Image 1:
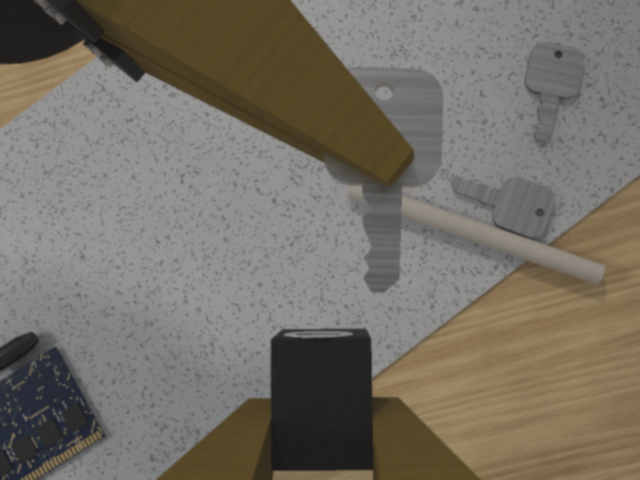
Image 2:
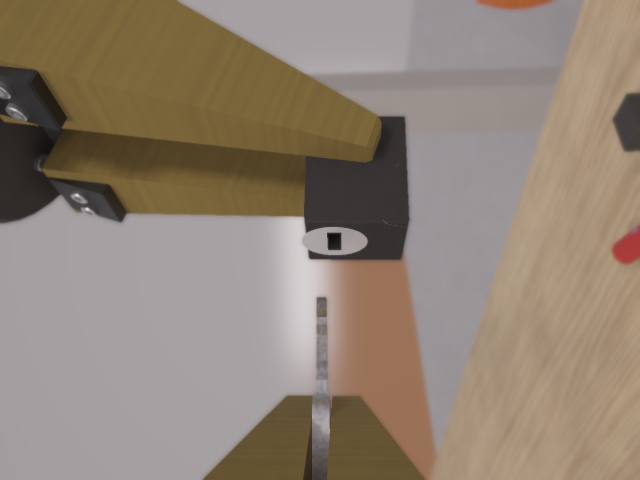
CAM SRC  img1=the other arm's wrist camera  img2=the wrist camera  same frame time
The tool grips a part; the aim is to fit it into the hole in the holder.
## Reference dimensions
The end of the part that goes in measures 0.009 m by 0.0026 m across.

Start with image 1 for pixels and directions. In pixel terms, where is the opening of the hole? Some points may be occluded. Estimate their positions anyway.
[318, 334]
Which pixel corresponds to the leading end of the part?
[377, 292]
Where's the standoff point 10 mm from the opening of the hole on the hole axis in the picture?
[317, 288]
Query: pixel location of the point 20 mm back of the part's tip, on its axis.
[380, 199]
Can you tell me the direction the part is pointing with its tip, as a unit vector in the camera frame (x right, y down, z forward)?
[-0.04, 1.00, -0.07]
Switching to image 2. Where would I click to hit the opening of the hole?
[334, 241]
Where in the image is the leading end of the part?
[321, 298]
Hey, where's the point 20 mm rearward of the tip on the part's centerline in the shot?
[322, 382]
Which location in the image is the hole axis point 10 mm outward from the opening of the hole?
[333, 282]
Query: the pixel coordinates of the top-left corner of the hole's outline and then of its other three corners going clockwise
[326, 232], [341, 232], [341, 250], [327, 250]
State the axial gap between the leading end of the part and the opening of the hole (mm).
9.0
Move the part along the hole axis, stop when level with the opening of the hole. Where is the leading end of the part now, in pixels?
[322, 263]
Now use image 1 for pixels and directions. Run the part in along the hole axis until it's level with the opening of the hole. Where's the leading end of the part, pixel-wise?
[378, 334]
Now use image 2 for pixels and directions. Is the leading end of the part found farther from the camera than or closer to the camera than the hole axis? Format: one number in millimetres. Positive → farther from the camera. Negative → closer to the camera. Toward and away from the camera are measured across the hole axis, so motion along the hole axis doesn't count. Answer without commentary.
12.9
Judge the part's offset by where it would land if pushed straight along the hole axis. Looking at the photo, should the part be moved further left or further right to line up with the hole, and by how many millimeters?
Further right, 2.7 mm
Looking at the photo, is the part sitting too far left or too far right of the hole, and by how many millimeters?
Too far left, 2.7 mm
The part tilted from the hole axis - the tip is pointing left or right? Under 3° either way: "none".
none
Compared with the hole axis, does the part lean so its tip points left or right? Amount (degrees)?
1.4° left
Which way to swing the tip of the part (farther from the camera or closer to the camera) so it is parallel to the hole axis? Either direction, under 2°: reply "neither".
farther
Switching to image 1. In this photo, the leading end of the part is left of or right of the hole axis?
right
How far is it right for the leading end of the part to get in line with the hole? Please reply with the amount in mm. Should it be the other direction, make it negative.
-12.8
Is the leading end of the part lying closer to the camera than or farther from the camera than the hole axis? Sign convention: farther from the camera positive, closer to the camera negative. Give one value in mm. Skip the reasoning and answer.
-3.0
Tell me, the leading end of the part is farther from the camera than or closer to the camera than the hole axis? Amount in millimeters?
3.0 mm closer
